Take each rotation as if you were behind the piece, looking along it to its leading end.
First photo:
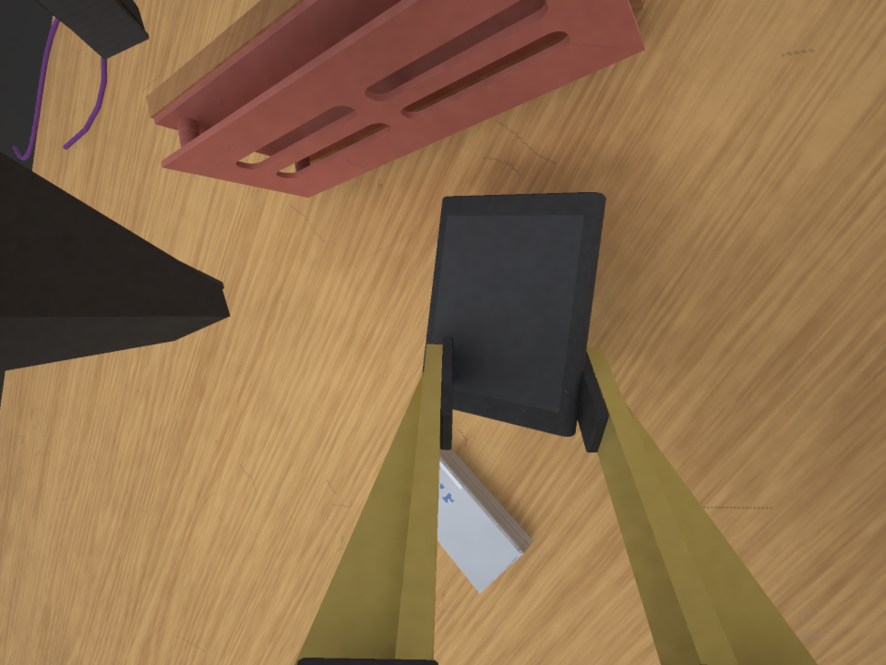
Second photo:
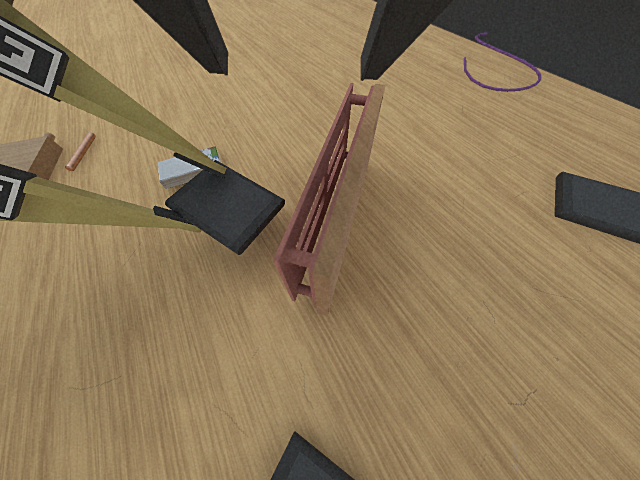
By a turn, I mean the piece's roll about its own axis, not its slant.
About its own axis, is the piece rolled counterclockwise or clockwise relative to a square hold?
Counterclockwise
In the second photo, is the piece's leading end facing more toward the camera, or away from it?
Toward
